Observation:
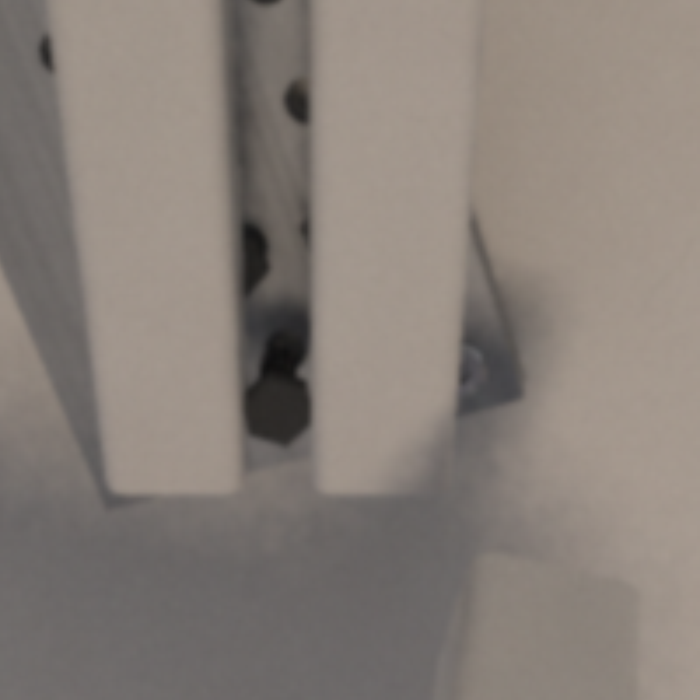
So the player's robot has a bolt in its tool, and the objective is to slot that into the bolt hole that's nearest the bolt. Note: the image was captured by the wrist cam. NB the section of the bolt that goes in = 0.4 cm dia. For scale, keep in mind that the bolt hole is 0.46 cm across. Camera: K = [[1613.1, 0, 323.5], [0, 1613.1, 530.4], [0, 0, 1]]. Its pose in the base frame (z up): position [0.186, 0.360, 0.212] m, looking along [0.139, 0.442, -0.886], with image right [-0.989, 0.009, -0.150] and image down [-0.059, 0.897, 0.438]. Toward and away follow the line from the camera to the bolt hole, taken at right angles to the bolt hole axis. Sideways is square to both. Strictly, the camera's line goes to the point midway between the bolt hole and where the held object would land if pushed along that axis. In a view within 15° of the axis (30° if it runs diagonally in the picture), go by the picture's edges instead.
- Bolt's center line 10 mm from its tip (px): (278, 386)
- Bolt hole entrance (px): (285, 351)
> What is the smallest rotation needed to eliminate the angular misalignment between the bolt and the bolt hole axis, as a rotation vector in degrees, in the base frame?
[-8, 10, 0]
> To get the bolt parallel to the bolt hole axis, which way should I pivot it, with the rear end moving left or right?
Left
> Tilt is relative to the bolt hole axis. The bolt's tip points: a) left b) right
a
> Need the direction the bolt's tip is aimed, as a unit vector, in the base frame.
[0.17, 0.13, -0.98]
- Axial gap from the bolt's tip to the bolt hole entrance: 4 mm
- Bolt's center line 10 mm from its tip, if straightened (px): (260, 399)
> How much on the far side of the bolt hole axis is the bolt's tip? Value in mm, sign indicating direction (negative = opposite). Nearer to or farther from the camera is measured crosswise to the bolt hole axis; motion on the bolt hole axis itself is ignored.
0
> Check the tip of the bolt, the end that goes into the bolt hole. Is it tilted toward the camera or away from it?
Away from it
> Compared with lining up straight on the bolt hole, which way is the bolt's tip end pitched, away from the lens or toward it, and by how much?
Away from the lens, 11°
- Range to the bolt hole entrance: 17.2 cm
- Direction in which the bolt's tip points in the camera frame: [-0.02, -0.32, 0.95]
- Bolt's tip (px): (278, 363)
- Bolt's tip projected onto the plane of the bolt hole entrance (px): (284, 351)
